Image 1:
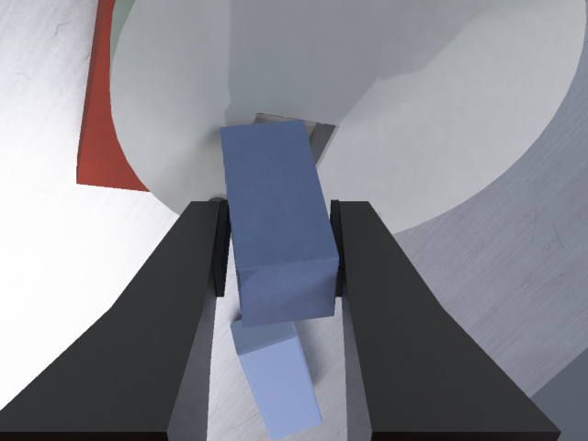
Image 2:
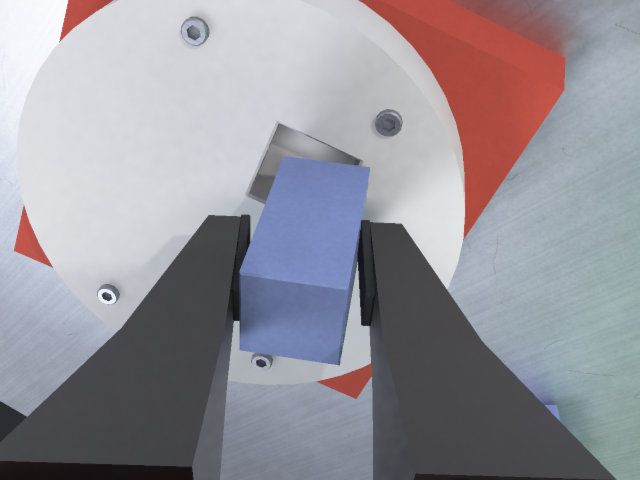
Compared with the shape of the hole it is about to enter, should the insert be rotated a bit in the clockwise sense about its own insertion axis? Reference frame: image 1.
Yes
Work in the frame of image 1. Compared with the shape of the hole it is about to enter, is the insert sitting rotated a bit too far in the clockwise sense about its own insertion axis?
No
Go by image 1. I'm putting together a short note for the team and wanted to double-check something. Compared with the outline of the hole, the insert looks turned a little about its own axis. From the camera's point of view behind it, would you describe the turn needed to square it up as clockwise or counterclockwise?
Clockwise
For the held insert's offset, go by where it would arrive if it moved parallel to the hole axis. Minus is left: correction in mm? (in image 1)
4 mm
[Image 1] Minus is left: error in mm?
-4 mm
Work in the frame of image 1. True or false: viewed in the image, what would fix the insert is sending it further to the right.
True
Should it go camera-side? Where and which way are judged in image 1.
No.
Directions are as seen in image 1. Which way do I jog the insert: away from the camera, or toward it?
away
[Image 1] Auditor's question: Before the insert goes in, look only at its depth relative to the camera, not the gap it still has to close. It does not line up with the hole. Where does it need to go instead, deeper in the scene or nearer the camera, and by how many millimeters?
Deeper in the scene, 3 mm
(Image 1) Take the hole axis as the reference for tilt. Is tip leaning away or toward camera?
away
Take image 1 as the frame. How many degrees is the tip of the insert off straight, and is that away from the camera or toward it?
3.2°, away from the camera
